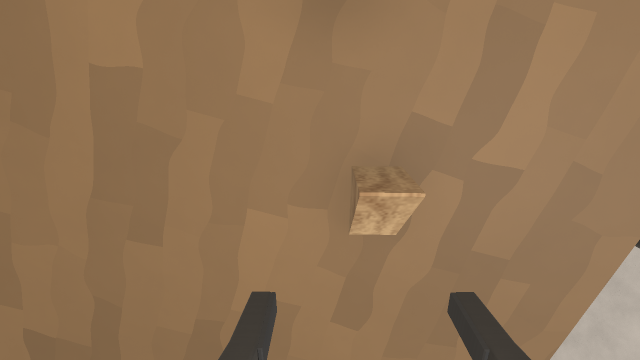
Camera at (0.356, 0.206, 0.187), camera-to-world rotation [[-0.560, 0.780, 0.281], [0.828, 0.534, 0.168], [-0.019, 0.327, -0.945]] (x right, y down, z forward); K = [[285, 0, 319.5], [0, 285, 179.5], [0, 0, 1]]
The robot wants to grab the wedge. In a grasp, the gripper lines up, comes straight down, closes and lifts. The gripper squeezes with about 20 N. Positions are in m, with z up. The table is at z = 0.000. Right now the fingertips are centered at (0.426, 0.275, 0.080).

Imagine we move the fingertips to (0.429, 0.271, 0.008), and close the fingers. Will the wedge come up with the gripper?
No

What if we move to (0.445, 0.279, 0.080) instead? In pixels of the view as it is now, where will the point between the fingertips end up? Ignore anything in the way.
(345, 329)

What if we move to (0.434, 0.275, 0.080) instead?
(351, 312)

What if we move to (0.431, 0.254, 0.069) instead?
(320, 272)

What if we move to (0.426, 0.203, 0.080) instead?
(225, 223)

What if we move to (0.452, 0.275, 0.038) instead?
(329, 280)

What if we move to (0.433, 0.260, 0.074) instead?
(328, 287)
